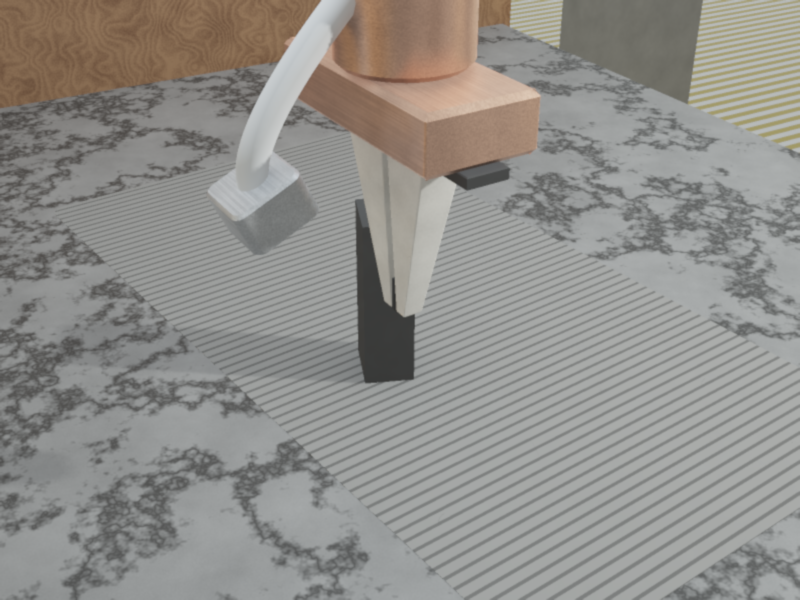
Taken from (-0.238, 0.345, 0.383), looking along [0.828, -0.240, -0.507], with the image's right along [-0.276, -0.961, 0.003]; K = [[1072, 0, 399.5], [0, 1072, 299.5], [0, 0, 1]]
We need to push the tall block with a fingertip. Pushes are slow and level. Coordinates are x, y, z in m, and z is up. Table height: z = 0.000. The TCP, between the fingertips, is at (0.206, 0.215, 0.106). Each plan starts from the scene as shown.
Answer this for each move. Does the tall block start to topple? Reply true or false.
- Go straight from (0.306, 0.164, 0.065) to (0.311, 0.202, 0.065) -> true
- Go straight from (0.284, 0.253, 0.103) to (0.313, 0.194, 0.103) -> true
